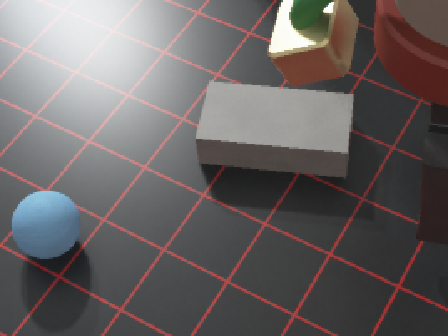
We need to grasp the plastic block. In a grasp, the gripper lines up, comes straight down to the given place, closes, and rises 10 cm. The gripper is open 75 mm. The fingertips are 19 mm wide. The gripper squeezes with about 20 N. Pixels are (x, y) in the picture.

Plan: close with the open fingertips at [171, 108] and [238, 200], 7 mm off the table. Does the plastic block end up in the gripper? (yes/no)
no
